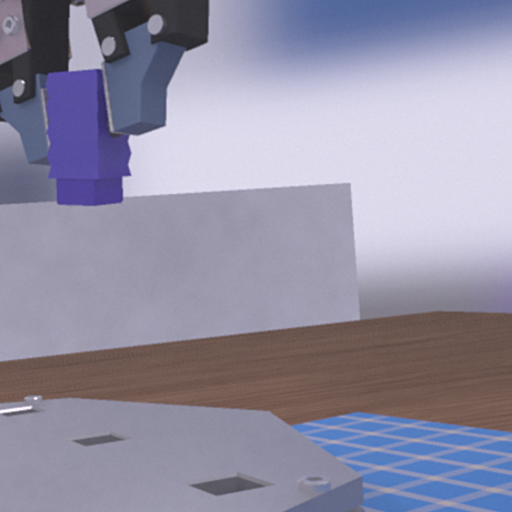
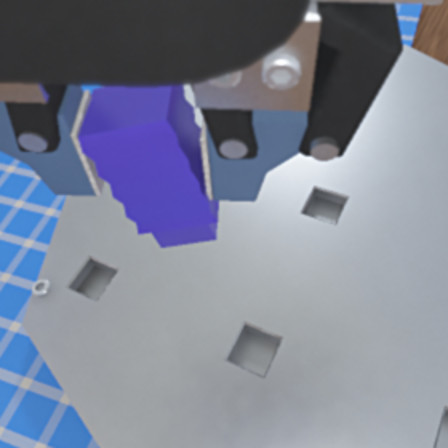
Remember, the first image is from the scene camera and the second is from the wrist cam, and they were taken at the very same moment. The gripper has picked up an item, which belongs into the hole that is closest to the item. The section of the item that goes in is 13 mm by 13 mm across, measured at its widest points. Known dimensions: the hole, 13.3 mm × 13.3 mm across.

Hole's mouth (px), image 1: [98, 438]
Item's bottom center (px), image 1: [89, 204]
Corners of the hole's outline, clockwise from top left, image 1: [68, 438], [109, 432], [129, 438], [87, 445]
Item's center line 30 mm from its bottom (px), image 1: [88, 92]
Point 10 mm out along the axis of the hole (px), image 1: [95, 404]
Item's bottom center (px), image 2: [191, 222]
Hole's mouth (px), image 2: [253, 348]
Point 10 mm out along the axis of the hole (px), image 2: [250, 336]
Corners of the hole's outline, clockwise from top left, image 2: [244, 323], [280, 338], [263, 375], [226, 358]
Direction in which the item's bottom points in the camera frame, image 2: [0.24, 0.63, 0.74]
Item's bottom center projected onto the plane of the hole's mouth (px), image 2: [231, 336]
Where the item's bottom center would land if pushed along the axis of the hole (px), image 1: [109, 443]
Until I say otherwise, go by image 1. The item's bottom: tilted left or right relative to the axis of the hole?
Left
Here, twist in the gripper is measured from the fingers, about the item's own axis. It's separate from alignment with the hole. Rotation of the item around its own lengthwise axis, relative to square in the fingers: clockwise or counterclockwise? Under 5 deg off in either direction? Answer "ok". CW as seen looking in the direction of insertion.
ok
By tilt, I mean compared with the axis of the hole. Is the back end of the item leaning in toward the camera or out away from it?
toward
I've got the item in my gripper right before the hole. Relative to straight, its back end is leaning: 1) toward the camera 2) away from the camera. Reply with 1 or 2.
1
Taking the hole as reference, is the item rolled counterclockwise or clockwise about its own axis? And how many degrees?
Counterclockwise, 27 deg
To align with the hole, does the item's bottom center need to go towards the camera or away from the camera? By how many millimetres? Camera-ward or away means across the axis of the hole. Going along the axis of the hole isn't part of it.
Away, 8 mm
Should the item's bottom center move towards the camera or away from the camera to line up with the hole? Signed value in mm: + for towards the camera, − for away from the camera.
-8
